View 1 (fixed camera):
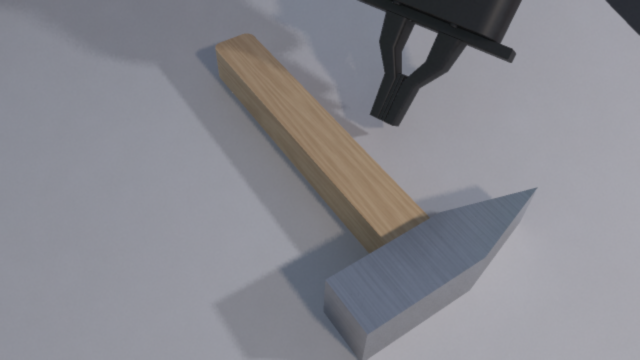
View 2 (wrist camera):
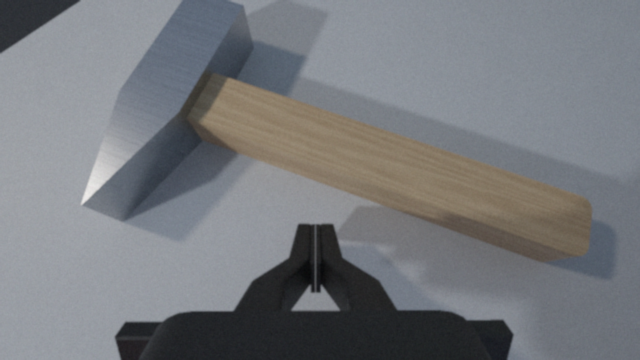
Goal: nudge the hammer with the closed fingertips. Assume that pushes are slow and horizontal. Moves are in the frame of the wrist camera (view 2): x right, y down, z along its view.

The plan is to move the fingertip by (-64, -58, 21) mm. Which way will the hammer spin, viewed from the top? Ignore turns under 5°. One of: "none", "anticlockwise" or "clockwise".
none

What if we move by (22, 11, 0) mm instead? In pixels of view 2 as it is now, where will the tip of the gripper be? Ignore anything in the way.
(367, 263)
